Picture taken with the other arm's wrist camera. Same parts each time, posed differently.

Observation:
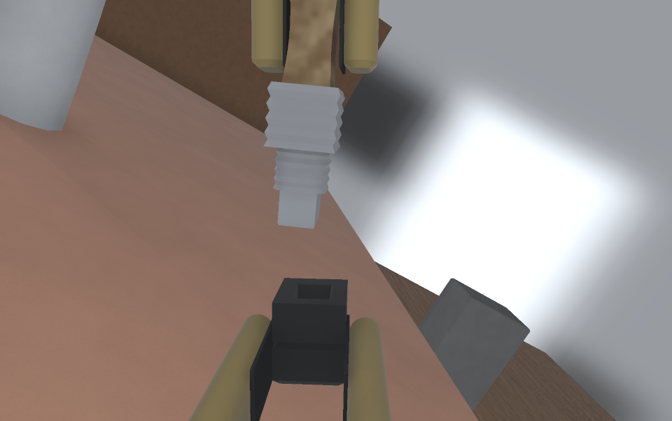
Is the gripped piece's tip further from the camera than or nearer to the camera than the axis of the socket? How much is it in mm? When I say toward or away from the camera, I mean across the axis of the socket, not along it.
1.2 mm further
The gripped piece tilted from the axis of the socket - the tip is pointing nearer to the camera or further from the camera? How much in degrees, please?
3.0 deg further
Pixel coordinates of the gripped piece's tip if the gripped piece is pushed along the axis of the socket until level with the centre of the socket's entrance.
(298, 289)
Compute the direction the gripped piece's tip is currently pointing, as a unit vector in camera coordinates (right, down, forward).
[-0.10, 0.98, 0.20]

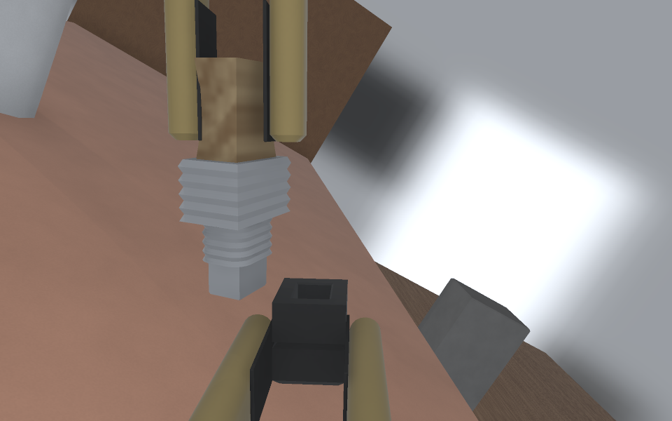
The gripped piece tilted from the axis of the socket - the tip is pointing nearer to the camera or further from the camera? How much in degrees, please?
3.4 deg further
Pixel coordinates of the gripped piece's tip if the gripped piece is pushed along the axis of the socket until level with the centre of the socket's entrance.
(238, 291)
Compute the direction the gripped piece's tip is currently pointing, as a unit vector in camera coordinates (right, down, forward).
[-0.04, 0.98, 0.21]

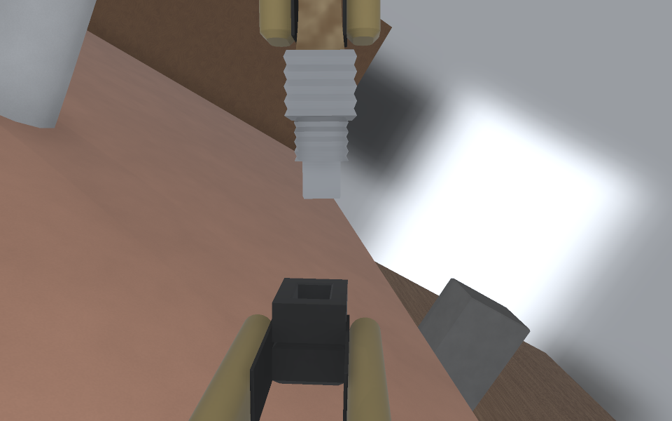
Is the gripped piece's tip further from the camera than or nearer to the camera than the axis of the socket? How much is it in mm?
0.4 mm nearer
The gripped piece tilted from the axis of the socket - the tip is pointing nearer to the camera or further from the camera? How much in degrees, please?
1.1 deg nearer
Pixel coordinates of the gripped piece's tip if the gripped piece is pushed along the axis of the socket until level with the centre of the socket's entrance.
(320, 290)
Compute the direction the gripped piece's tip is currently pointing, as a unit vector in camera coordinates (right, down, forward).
[0.01, 0.99, 0.13]

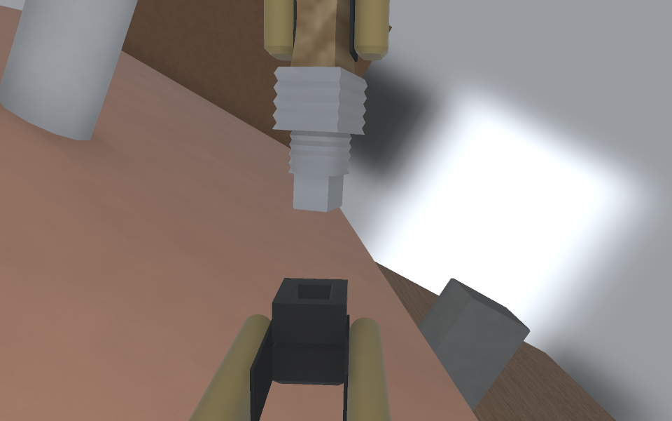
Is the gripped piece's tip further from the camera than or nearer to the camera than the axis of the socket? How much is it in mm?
2.4 mm further
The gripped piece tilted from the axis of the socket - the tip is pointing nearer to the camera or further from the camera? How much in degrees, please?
0.3 deg nearer
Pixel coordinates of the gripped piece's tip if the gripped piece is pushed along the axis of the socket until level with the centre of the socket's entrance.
(317, 287)
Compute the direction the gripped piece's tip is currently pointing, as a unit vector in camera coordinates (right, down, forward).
[-0.05, 0.99, 0.14]

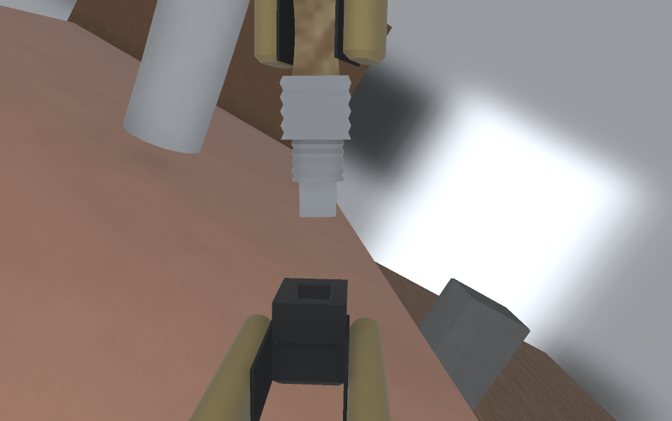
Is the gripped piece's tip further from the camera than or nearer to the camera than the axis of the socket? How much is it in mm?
3.9 mm further
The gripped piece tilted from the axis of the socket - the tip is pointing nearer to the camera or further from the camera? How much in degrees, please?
1.2 deg further
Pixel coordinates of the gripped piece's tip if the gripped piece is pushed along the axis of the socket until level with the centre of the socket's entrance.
(318, 286)
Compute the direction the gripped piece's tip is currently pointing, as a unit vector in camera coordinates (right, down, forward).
[0.00, 0.99, 0.17]

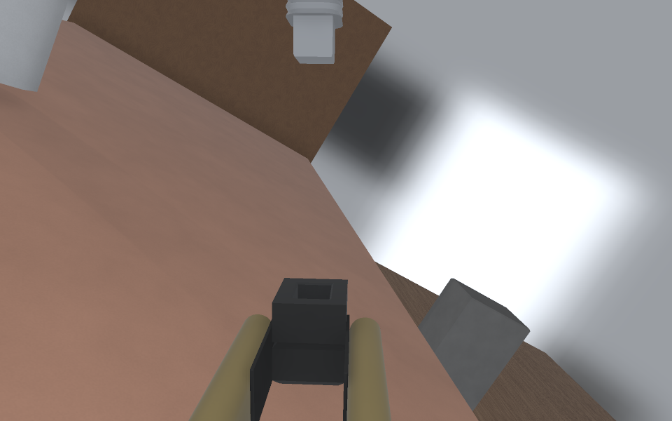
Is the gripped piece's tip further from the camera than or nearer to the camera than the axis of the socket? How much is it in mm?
0.0 mm
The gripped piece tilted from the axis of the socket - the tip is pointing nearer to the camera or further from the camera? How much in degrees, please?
0.0 deg
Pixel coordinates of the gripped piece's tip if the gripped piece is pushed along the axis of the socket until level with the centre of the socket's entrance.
(312, 290)
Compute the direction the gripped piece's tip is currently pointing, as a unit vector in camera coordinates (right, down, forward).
[-0.02, 0.99, 0.15]

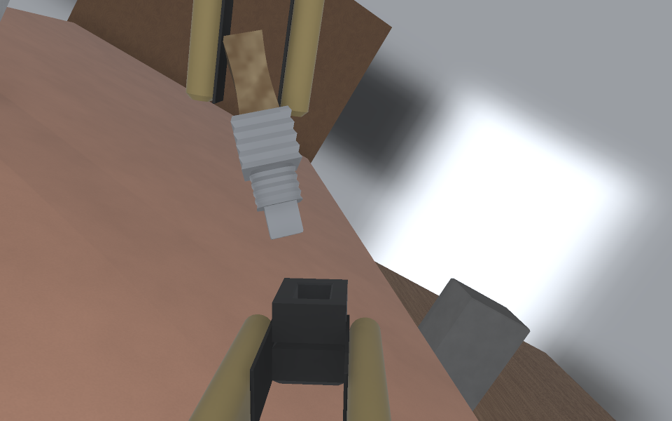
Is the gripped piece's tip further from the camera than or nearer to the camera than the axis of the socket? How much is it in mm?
15.8 mm further
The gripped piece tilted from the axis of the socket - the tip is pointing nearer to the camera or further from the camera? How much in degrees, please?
12.0 deg nearer
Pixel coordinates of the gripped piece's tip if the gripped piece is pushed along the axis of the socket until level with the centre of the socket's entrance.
(286, 275)
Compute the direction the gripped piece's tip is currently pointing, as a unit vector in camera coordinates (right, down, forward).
[0.23, 0.97, -0.04]

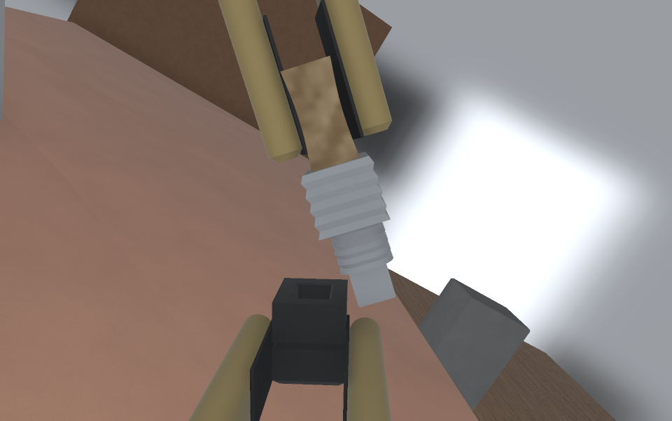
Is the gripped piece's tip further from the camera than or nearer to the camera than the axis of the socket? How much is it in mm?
7.5 mm nearer
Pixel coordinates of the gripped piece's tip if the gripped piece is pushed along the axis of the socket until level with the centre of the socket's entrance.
(376, 300)
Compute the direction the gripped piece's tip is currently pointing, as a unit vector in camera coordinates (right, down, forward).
[0.29, 0.95, 0.14]
